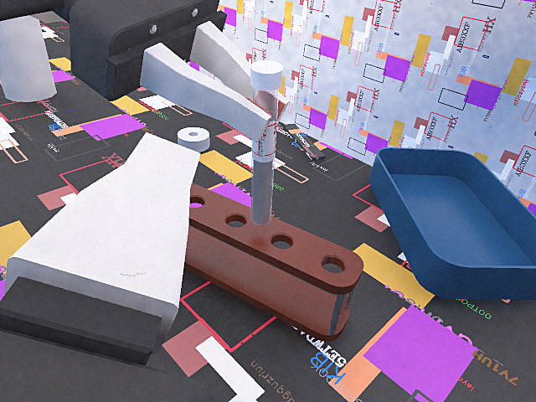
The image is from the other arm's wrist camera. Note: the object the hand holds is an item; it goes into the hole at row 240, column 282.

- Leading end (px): x=260, y=219
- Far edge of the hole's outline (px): x=282, y=233
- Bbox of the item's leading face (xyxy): [251, 213, 269, 226]
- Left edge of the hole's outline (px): x=271, y=239
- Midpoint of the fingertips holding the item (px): x=273, y=121
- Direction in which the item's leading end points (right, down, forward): [-0.03, 0.75, 0.66]
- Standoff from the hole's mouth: 10.2 mm
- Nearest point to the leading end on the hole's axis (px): x=283, y=229
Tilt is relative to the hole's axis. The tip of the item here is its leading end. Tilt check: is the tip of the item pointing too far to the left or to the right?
right
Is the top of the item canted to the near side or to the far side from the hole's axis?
Near side
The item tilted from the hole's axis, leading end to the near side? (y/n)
No
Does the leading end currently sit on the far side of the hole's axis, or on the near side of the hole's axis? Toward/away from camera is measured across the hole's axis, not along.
Far side
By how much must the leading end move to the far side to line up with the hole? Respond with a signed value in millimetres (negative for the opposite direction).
-7.2
